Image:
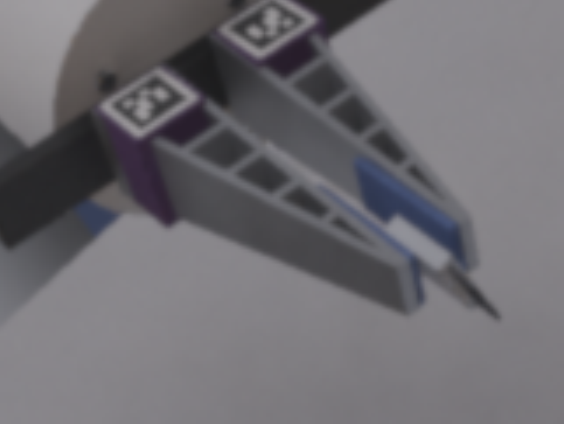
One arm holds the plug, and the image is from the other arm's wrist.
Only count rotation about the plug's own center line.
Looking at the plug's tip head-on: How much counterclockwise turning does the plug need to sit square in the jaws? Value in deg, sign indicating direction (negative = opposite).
-19
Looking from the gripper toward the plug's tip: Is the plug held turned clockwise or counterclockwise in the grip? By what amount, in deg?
Clockwise, 19°
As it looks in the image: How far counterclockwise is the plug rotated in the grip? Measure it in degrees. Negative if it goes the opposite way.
19
